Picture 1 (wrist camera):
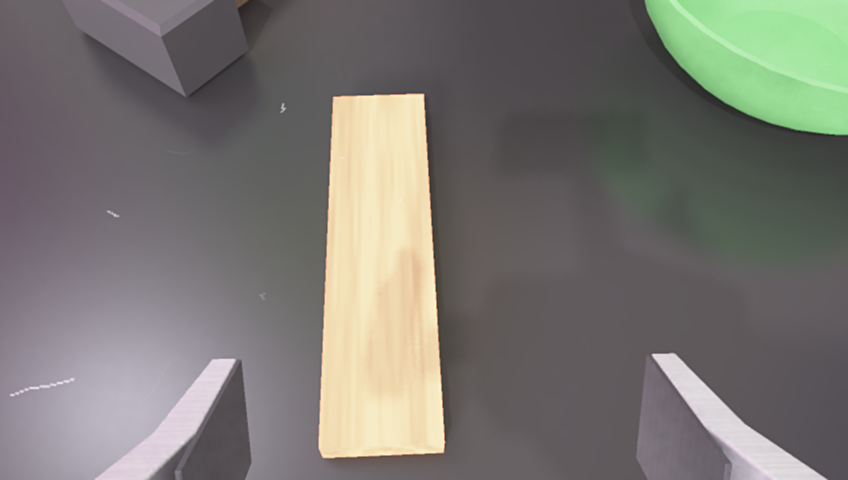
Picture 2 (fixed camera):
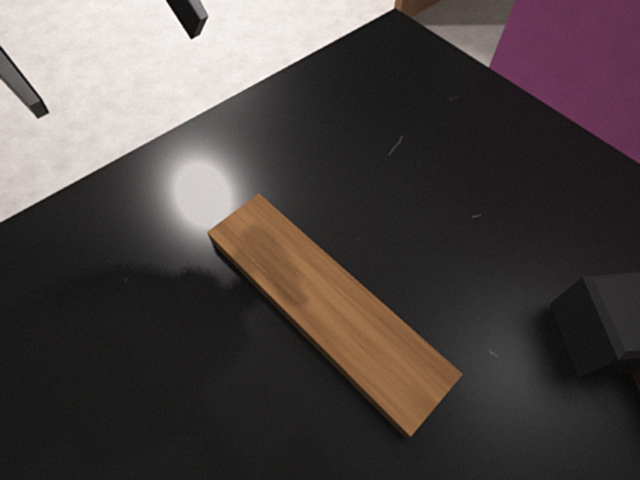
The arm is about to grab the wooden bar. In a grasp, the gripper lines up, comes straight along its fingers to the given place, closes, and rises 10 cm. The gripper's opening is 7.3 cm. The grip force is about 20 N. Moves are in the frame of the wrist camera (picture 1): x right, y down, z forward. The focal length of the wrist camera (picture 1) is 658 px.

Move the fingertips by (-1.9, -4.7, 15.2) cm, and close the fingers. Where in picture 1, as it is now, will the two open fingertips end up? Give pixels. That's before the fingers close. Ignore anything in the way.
(300, 203) and (475, 202)

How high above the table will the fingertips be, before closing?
1.7 cm

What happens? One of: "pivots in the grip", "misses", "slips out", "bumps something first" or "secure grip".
secure grip

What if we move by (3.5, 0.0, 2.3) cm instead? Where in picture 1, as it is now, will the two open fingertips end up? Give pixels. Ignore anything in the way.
(432, 385) and (764, 380)

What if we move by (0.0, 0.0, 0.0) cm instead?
(247, 413) and (640, 408)

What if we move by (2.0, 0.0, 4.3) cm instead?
(372, 366) and (662, 363)

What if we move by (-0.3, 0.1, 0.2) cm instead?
(231, 414) and (619, 409)

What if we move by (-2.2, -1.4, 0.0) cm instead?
(125, 338) and (520, 333)

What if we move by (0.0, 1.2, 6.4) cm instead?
(308, 396) and (566, 392)
